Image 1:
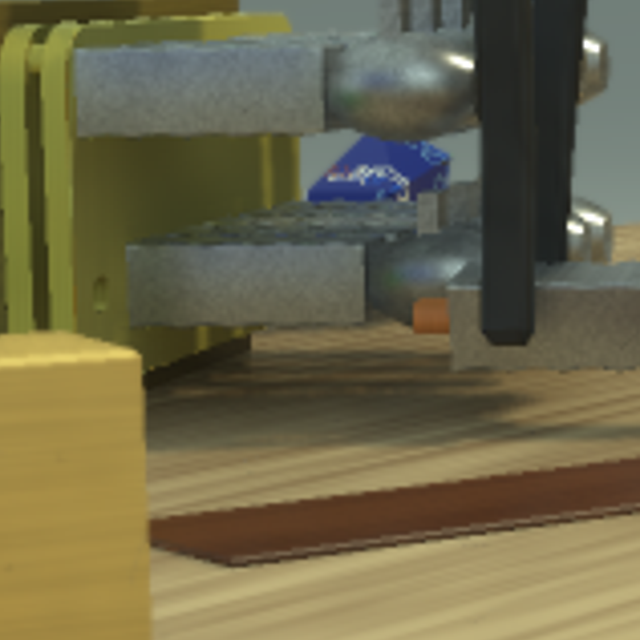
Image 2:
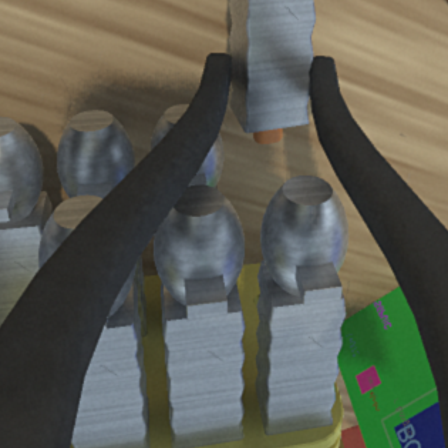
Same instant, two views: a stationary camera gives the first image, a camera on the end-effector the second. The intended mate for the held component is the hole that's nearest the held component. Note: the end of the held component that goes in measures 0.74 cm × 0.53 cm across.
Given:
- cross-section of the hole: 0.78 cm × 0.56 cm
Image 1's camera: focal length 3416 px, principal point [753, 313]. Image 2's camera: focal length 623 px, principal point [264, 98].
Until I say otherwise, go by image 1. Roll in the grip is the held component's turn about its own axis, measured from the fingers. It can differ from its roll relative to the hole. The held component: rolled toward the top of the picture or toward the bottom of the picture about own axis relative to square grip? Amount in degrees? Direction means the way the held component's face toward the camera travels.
Down, 20°
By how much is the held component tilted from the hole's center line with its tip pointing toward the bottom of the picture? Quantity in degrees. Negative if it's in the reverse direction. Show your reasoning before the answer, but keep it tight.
Tip at [417, 316]
30 mm back along its center line: [602, 315]
If it were straight, that would be at [602, 315]
The difference has a component of 0.0 px toward the top of the picture
At about 6.28 px/mm, that's 0.0 / 6.28 = 0.0 mm
Its back end leans asin(0.0 / 30) = 0° that way
Answer: 0
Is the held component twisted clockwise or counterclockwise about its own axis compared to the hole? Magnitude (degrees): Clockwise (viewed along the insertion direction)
Counterclockwise, 8°
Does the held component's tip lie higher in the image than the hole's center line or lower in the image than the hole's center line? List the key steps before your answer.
Tip at [417, 316], hole at [101, 293]
Gap along the axis ≈ 52.2 mm
Pushed straight in, it lands at [103, 318]
Its miss has a component of 24.5 px toward the bottom of the picture
Scale that way ≈ 6.14 px/mm
Offset = 24.5 / 6.14 = 4.0 mm
Answer: Lower
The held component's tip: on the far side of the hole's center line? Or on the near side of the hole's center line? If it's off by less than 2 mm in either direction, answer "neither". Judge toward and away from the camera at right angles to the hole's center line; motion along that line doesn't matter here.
neither
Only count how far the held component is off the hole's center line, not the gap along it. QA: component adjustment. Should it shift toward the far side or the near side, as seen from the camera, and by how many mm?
Near side, 0.9 mm
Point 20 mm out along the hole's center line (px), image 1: [220, 293]
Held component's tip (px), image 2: [267, 138]
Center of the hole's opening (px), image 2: [267, 300]
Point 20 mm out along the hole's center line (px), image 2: [269, 246]
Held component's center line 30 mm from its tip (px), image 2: [271, 27]
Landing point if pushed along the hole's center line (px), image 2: [263, 290]
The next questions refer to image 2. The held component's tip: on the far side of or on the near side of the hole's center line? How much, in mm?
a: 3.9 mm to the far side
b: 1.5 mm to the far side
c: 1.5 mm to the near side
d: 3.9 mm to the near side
a
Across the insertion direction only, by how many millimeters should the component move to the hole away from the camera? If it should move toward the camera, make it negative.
-3.9 mm
